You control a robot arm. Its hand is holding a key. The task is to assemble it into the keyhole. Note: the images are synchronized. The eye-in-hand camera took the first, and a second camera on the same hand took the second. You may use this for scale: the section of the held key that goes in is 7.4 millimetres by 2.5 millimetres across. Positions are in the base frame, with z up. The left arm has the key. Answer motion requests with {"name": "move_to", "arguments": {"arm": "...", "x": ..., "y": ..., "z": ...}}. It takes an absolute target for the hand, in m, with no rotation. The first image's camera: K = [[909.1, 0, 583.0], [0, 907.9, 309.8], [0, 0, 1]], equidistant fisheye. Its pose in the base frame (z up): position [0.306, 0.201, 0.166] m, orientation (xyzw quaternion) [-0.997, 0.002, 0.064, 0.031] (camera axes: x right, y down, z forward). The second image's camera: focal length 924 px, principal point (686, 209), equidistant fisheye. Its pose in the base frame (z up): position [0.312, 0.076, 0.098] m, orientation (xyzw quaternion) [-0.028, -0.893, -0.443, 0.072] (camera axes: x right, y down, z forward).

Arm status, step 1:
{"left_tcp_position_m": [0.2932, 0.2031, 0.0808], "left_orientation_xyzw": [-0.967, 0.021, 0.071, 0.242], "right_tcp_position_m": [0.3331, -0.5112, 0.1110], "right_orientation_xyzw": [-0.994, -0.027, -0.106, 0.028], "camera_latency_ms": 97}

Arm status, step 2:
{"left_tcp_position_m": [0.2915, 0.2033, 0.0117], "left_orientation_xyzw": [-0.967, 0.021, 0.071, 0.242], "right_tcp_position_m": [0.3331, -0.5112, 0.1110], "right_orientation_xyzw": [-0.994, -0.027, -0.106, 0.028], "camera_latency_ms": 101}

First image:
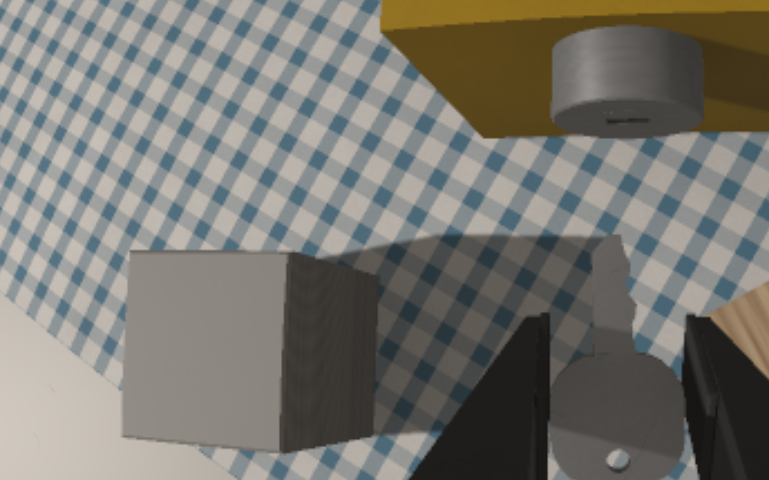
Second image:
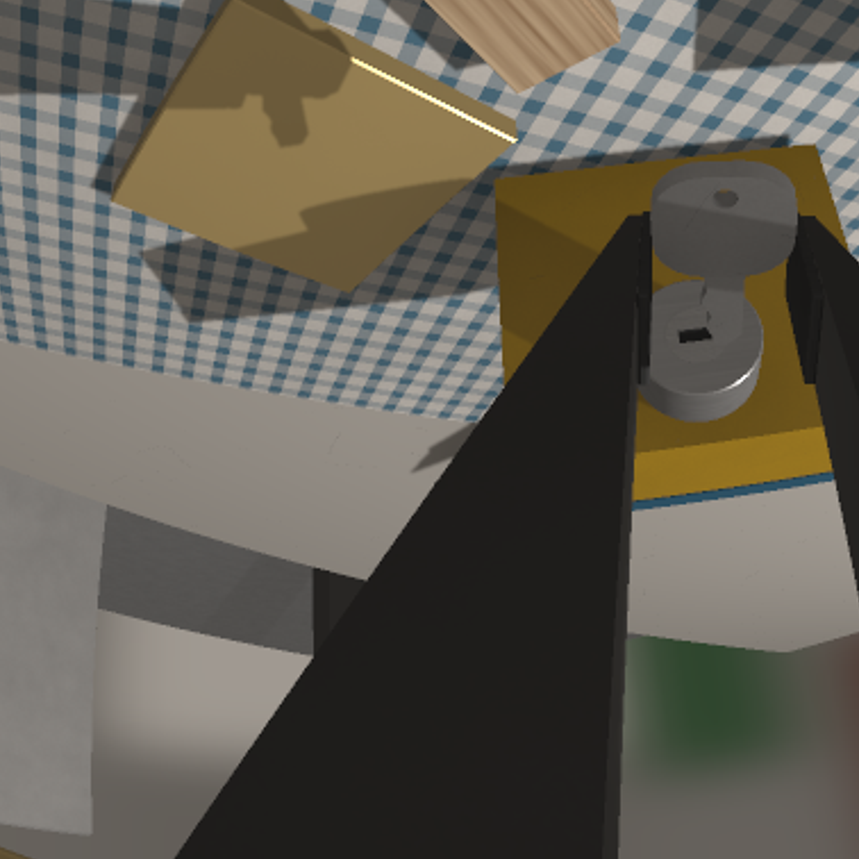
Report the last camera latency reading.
101 ms
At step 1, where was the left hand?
[0.2932, 0.2031, 0.0808]
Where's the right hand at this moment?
[0.3331, -0.5112, 0.1110]
